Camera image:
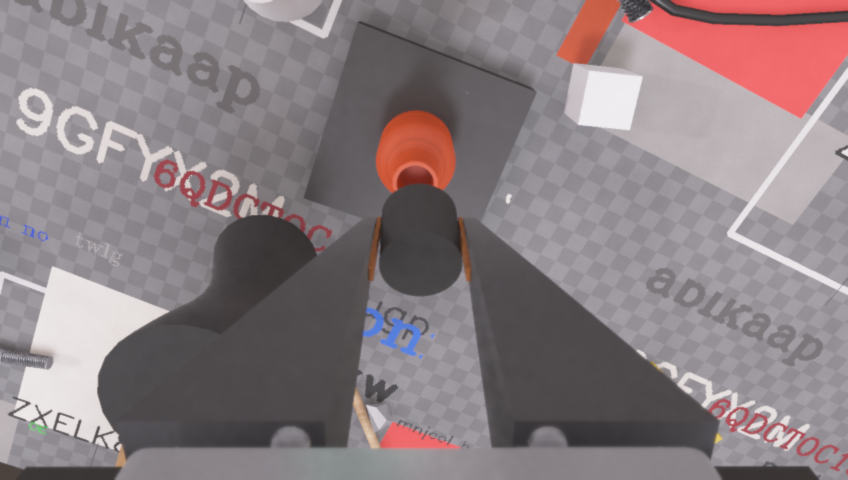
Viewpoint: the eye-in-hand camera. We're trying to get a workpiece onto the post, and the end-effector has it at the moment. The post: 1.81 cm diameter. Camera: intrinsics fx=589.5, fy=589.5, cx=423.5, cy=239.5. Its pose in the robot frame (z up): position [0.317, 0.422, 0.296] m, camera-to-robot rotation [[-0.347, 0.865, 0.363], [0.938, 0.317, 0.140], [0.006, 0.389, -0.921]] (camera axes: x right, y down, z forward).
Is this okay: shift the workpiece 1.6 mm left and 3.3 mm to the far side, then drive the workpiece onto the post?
No. Tilt the workpiece's tail end 15 deg to the near side, pivoting on its leading end. Then make that move, and slide it straight on.

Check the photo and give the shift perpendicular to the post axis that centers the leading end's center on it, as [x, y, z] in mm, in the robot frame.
[3.6, -0.4, 0.0]

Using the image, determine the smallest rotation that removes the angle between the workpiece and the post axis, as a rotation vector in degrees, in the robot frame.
[6, -13, 0]

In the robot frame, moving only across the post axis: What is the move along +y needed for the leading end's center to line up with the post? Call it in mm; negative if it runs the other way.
-0.4

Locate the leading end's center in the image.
(419, 214)

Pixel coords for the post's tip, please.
(415, 183)

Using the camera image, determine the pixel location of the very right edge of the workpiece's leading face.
(456, 215)

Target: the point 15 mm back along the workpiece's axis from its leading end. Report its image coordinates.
(420, 243)

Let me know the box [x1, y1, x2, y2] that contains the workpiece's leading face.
[381, 183, 456, 244]

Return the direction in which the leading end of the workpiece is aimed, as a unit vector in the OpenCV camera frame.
[-0.02, -0.61, 0.79]

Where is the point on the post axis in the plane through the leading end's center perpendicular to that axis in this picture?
(414, 224)

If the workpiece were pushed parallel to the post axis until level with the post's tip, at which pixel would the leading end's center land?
(419, 175)

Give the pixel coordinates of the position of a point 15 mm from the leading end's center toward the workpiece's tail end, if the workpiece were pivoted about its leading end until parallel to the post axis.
(419, 232)
